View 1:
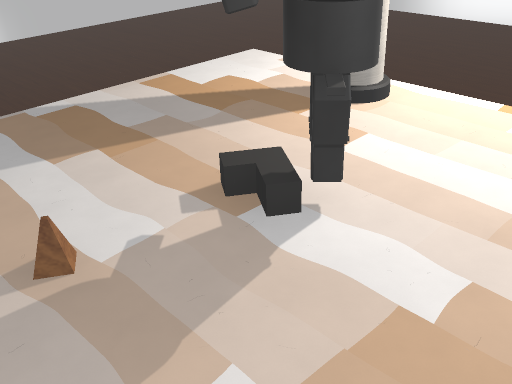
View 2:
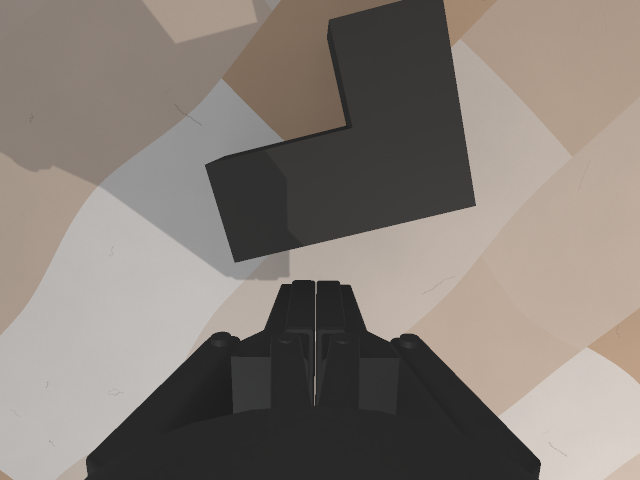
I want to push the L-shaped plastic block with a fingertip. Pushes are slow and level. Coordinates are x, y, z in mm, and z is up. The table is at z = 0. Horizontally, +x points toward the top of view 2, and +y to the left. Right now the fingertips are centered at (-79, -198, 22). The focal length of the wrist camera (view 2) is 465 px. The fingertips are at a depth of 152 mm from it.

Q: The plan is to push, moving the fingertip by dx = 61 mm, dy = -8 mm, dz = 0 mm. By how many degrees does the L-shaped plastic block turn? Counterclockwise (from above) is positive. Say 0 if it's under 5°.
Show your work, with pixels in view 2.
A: The push goes from (315, 318) to (342, 124).
In view 2, it goes mostly up.
The center of mass is at (352, 148).
The push's line passes left of the center of mass.
Pushing up, left of the center of mass, turns it clockwise.
Answer: -26

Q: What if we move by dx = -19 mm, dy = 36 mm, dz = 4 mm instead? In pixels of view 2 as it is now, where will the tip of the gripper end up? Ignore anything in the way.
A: (207, 378)
